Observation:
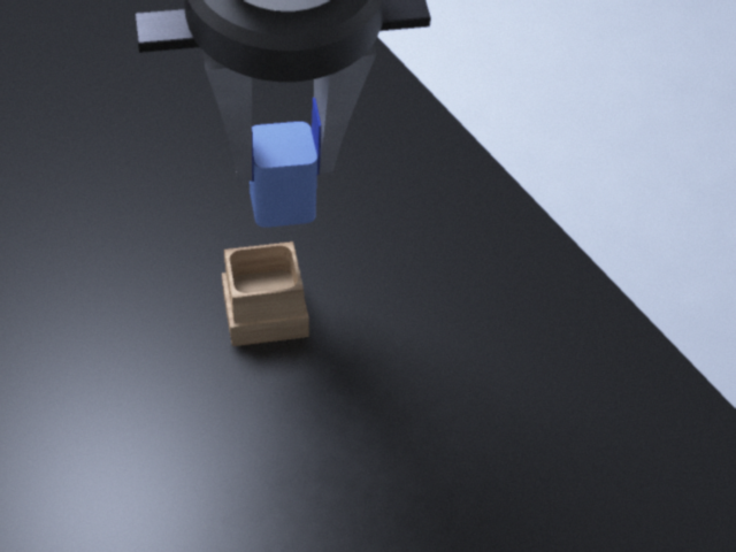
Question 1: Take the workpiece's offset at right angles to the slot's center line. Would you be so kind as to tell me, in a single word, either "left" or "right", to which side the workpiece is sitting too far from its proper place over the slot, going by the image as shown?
right
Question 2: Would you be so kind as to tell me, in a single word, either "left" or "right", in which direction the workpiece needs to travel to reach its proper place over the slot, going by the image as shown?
left
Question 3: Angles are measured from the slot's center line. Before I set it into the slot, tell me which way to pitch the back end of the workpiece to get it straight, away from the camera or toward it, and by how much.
Away from the camera by 6°
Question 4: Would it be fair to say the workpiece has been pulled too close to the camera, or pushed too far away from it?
pushed
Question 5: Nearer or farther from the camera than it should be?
farther
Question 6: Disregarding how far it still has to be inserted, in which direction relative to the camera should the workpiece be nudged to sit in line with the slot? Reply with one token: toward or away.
toward
